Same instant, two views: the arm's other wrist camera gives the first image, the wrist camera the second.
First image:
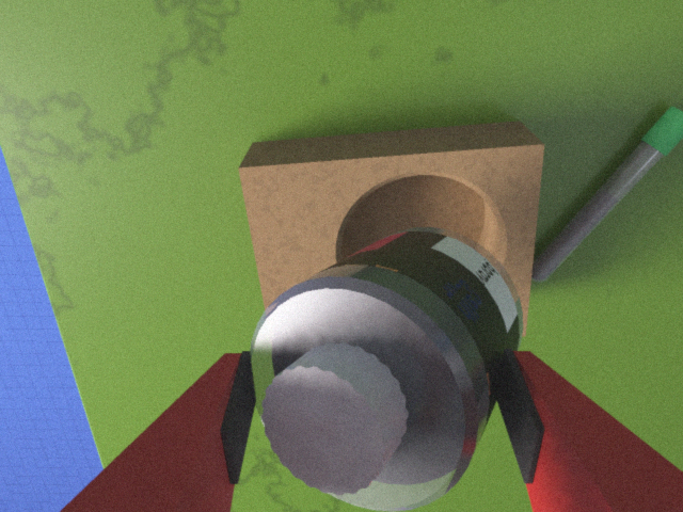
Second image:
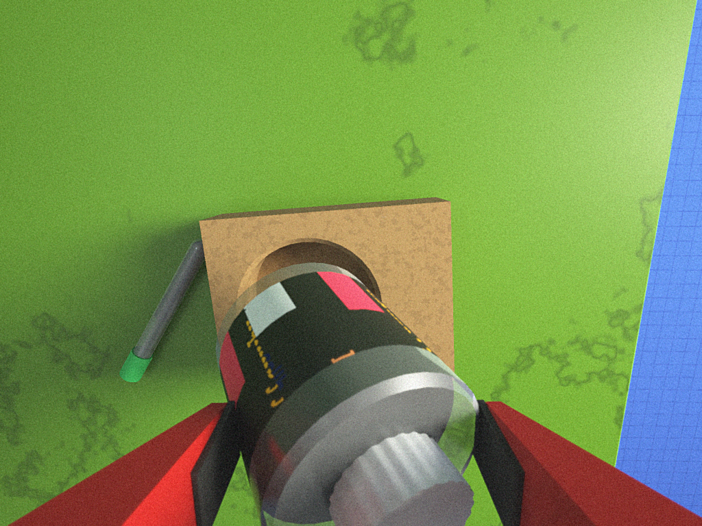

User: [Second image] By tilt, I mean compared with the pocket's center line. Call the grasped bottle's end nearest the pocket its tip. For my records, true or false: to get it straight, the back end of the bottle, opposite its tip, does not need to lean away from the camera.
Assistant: True
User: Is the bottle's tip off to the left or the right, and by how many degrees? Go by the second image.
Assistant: The left, 29°
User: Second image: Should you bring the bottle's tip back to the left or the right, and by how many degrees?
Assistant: The right, 29°
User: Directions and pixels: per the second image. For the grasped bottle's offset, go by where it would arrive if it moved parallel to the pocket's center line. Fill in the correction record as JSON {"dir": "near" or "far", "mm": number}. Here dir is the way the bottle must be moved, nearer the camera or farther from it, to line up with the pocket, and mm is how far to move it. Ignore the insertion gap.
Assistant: {"dir": "far", "mm": 3}
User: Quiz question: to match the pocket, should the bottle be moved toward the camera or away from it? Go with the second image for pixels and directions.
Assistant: Away from it
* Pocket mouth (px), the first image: (420, 252)
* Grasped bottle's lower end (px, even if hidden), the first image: (432, 312)
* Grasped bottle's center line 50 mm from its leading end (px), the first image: (363, 385)
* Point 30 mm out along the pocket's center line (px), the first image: (431, 299)
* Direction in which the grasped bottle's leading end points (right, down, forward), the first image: [0.45, -0.23, 0.86]
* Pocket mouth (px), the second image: (309, 310)
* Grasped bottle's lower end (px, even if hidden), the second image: (298, 334)
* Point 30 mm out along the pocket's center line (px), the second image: (300, 339)
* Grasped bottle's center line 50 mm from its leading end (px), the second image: (369, 452)
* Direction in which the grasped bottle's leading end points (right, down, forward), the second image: [-0.42, -0.40, 0.81]
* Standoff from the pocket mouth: 33 mm
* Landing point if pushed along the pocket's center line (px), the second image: (309, 303)
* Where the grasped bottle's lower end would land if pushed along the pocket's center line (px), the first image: (420, 259)
